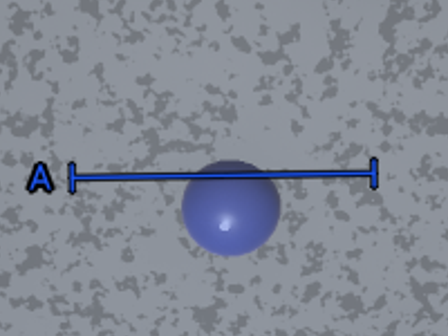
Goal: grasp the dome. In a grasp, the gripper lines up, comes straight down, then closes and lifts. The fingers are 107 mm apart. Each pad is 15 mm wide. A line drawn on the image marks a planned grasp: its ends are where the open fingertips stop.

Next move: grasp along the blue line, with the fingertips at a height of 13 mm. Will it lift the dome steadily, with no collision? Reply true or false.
false
